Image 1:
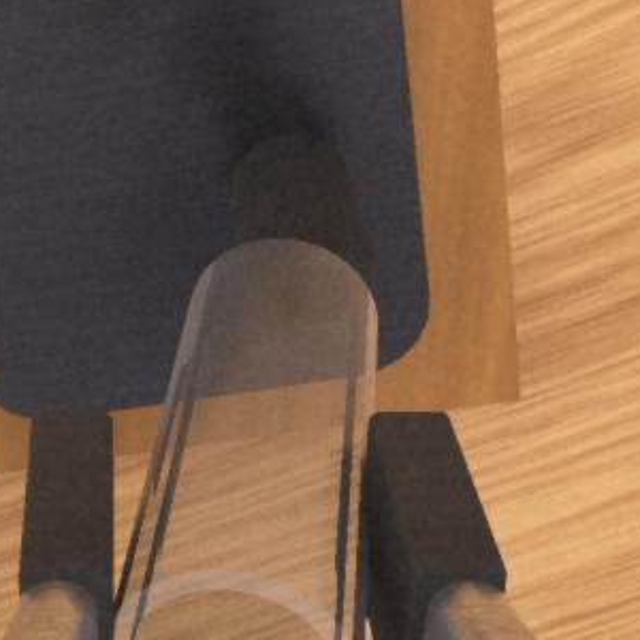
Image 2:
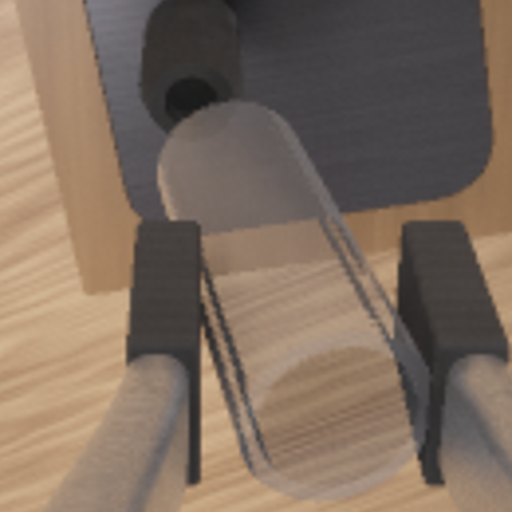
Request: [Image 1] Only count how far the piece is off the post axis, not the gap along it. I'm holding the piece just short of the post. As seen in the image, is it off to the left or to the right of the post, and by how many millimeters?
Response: To the left, 4.2 mm
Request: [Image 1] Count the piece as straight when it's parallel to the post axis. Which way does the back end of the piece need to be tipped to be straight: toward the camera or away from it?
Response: The back end needs to be tipped away from the camera.
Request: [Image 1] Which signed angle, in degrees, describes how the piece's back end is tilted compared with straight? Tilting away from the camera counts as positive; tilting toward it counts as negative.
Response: -2.9°
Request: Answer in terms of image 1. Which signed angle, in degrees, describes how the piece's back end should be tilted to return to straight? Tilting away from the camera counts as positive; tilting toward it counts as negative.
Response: +2.9°
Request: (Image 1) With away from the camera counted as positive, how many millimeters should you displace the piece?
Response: 5.4 mm
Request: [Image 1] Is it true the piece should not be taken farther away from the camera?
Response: No
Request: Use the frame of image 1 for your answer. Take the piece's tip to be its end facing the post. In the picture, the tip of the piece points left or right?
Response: right
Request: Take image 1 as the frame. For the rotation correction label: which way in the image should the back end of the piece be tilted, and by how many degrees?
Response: Right, 9.9°
